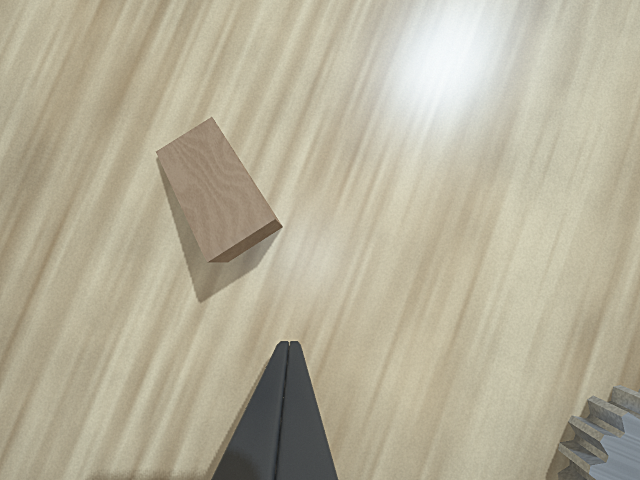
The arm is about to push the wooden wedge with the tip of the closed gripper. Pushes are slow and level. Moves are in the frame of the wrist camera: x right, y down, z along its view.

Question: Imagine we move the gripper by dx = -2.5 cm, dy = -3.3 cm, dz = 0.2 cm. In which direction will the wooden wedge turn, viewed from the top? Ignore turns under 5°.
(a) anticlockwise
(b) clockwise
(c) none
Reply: b

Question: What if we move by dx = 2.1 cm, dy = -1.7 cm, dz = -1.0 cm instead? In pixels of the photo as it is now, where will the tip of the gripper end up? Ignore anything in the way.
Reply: [360, 296]
